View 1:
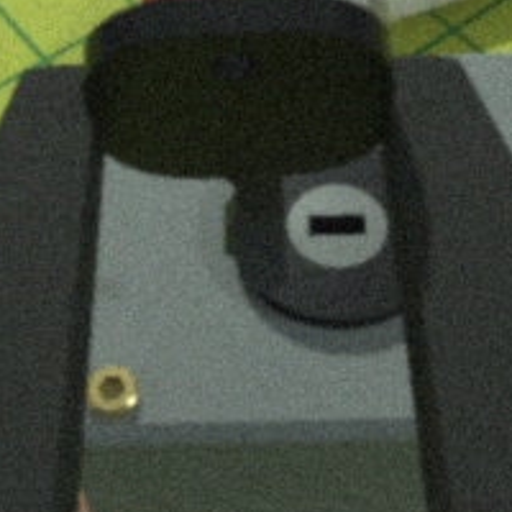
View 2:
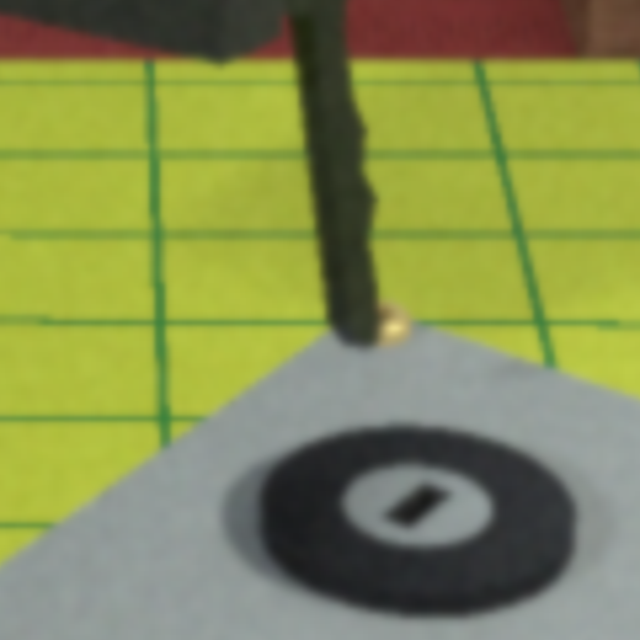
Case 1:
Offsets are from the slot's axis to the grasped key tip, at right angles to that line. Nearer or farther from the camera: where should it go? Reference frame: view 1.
farther

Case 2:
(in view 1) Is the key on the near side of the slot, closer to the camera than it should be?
Yes

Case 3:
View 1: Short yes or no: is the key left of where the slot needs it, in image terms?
Yes

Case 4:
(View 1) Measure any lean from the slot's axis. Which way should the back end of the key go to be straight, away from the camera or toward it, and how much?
Away from the camera, 11 degrees.
